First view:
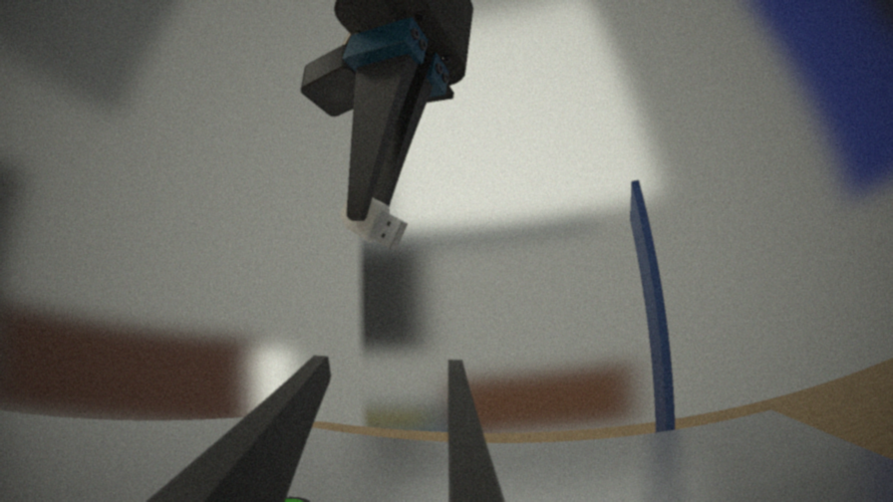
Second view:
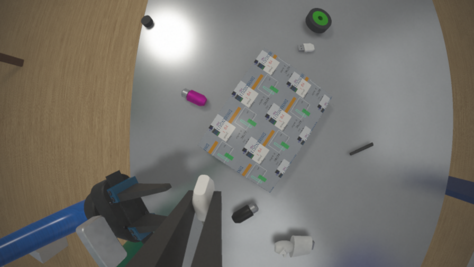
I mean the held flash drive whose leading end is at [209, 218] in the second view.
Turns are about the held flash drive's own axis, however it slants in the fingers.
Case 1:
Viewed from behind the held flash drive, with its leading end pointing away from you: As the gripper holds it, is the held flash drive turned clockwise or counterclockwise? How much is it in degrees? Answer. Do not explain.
clockwise, 9°
